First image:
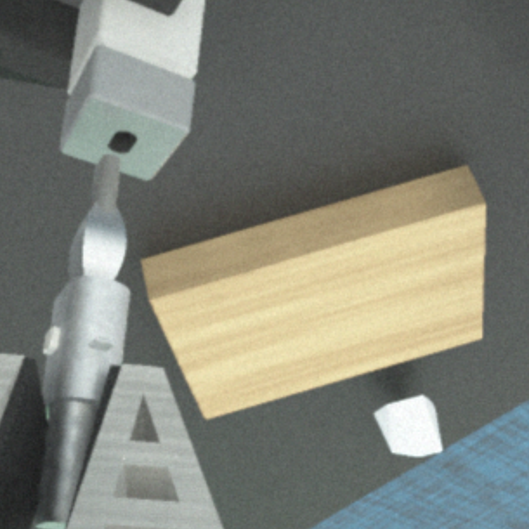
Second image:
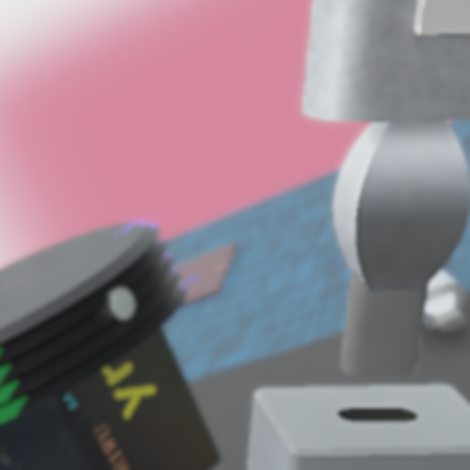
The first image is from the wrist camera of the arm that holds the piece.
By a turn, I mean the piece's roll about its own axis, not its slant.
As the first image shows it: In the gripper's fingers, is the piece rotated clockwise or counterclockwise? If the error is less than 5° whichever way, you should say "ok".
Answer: clockwise
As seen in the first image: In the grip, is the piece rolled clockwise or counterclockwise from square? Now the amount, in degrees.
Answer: clockwise, 25°
